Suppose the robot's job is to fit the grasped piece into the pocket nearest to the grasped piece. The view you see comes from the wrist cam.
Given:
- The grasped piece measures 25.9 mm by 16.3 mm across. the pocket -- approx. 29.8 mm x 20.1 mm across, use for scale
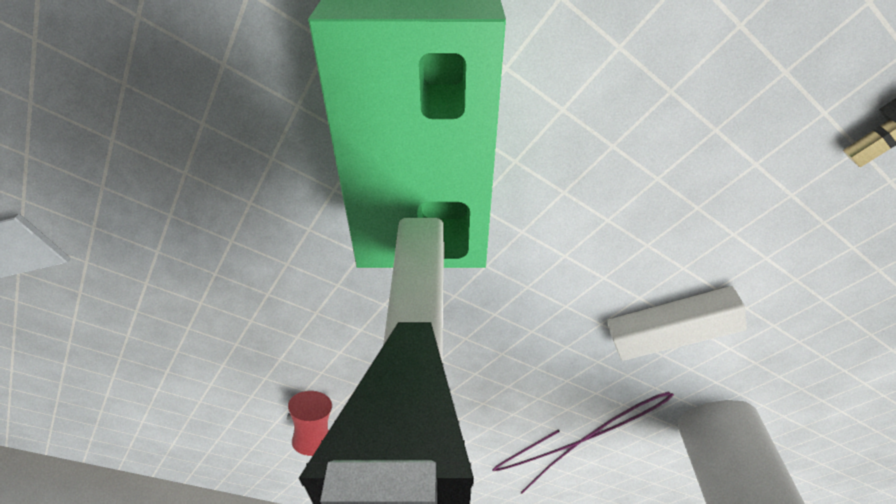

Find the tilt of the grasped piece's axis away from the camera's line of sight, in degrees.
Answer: 40

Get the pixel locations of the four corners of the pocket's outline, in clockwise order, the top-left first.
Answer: [416, 201], [470, 201], [468, 259], [419, 259]

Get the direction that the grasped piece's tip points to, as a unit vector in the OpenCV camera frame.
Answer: [0.00, -0.66, 0.75]

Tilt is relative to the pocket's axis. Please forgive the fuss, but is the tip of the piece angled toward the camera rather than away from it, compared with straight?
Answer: No

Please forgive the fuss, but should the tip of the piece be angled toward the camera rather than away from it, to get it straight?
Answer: Yes

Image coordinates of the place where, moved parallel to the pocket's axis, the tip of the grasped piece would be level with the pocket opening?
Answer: [422, 232]

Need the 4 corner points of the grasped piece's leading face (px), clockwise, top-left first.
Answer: [400, 218], [441, 218], [441, 267], [404, 267]

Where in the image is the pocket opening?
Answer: [443, 231]

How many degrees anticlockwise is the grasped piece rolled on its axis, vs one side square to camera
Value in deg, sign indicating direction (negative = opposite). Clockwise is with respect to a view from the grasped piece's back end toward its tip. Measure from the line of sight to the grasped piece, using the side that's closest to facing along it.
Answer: 5

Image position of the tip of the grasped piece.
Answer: [422, 243]

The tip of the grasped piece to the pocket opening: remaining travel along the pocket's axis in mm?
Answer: 6.5 mm

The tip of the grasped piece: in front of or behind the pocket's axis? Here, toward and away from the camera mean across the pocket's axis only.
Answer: behind

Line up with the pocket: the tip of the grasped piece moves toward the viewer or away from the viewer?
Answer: toward
